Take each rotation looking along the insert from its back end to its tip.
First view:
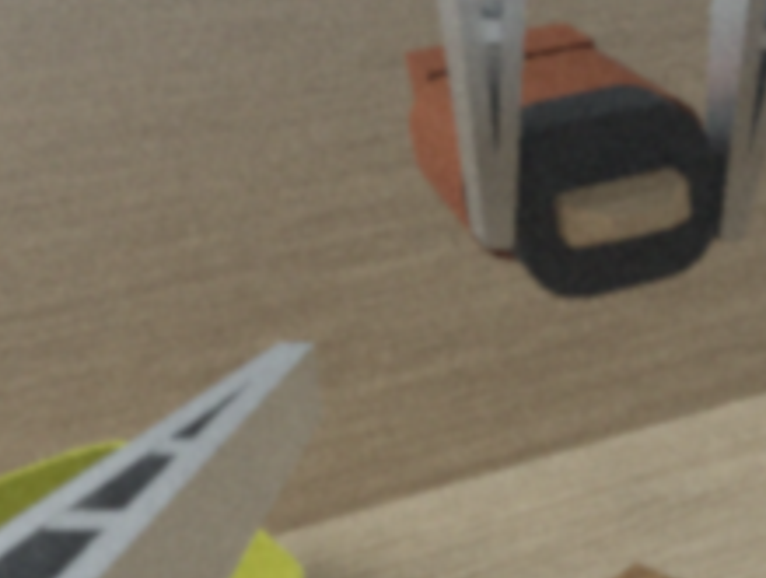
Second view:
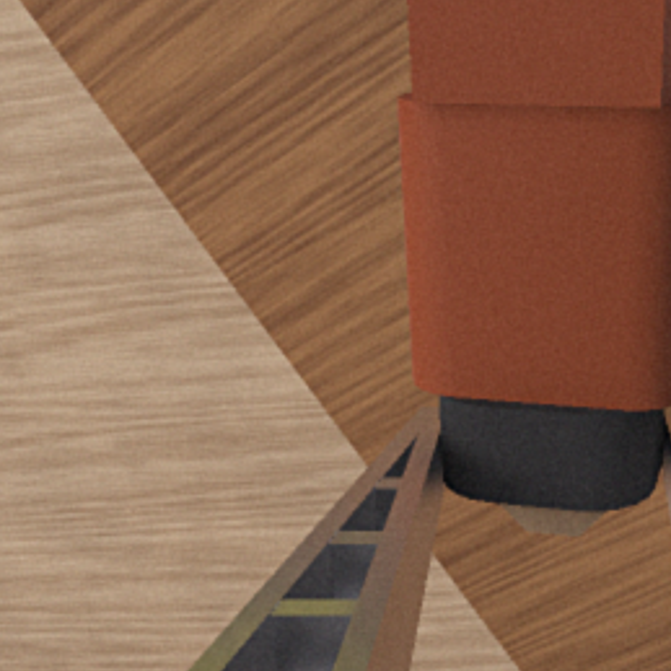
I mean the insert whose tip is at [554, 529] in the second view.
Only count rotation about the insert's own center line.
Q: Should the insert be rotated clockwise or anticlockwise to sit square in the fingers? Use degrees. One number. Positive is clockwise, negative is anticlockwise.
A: -12

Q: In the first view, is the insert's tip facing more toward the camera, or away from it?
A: toward

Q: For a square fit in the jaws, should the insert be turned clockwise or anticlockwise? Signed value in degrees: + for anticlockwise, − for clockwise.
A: 12
